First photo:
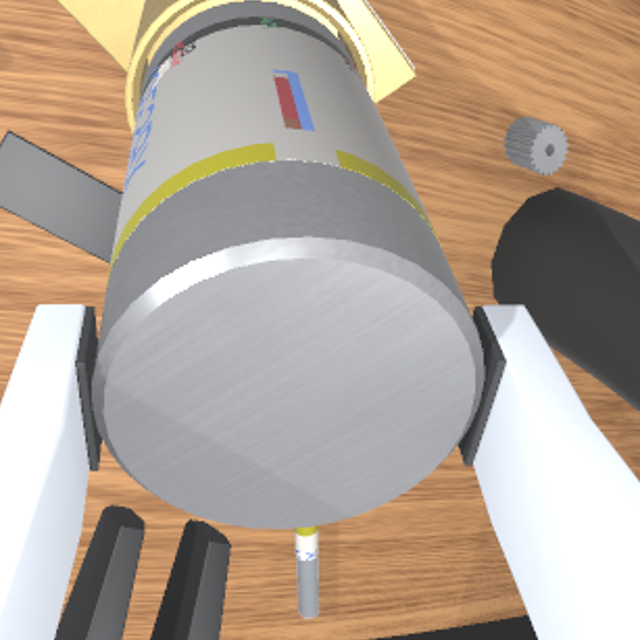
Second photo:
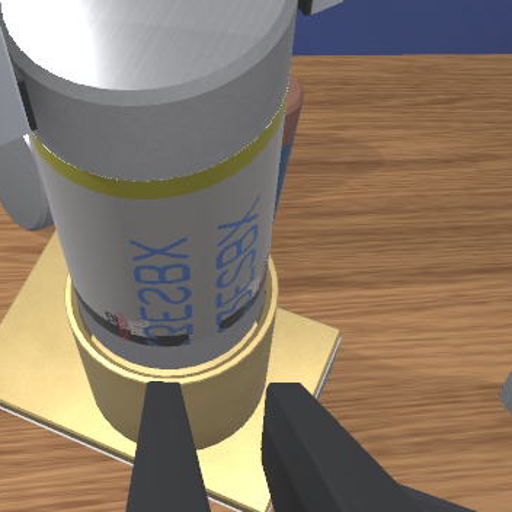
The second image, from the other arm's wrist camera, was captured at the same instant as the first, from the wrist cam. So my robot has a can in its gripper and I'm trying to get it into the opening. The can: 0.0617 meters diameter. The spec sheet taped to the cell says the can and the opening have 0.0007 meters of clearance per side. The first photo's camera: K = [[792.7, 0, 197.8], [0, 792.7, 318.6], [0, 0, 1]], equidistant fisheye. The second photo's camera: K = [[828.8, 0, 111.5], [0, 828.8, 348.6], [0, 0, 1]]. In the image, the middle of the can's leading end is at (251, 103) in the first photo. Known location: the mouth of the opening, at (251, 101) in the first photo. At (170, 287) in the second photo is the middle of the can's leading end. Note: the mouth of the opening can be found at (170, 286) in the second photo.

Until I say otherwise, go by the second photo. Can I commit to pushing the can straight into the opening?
Yes. It's lined up and straight, so slide it straight in.
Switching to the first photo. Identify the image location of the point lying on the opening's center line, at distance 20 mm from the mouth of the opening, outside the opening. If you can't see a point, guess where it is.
(255, 130)
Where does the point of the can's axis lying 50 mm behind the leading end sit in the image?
(262, 186)
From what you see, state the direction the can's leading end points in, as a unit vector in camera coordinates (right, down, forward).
[0.00, -0.62, 0.79]
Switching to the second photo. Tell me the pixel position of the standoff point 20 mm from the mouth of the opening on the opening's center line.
(167, 254)
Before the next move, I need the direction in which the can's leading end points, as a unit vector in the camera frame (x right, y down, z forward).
[0.11, 0.43, 0.89]
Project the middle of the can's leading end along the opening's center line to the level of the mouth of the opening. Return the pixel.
(170, 287)
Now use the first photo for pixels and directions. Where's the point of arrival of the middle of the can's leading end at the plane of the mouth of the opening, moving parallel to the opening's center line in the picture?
(251, 102)
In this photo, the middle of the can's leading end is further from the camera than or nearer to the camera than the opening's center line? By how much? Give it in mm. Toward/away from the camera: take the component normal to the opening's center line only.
further, 0.4 mm
